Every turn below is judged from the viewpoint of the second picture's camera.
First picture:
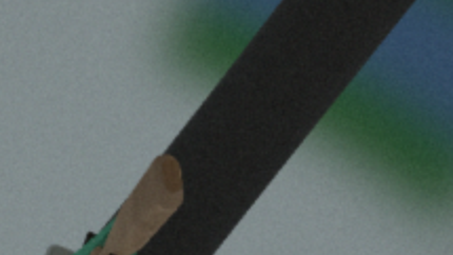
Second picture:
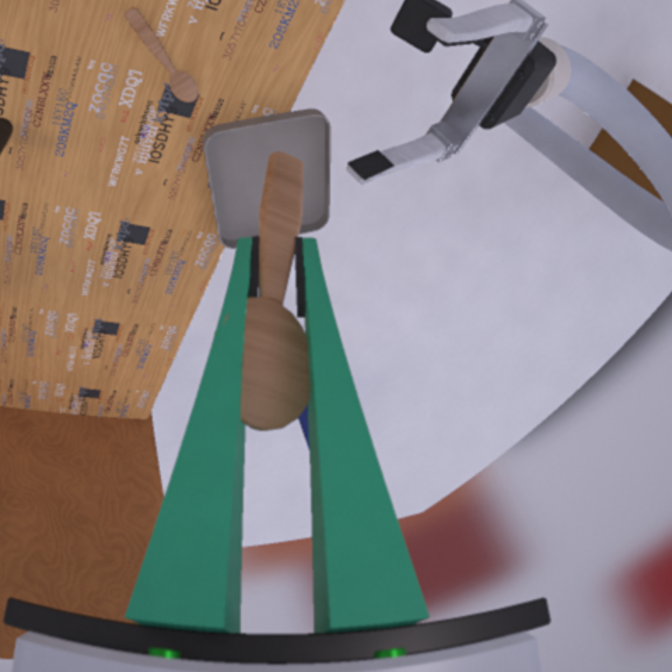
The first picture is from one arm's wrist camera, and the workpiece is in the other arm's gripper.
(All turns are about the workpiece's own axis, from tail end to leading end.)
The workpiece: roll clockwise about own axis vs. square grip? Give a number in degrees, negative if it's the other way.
24
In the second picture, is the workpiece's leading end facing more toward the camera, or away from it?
Away
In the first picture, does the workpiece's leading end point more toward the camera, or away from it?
Toward
